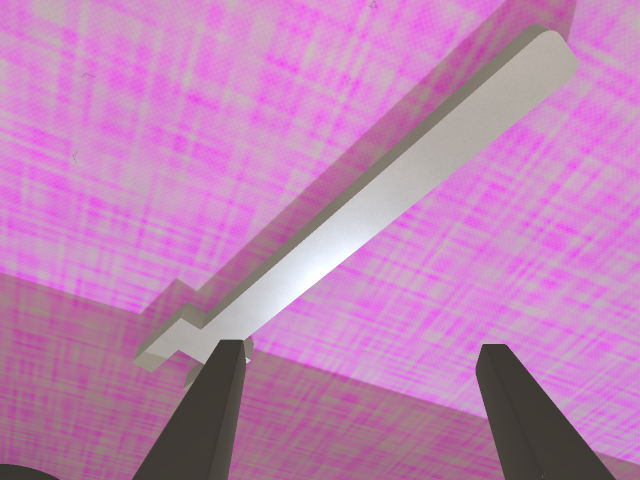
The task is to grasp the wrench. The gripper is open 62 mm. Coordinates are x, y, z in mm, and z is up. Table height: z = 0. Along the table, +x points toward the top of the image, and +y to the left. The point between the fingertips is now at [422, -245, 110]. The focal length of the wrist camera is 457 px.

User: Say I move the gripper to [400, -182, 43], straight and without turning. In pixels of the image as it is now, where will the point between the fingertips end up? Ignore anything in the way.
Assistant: [197, 262]

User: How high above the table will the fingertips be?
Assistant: 43 mm

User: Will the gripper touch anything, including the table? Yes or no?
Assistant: No
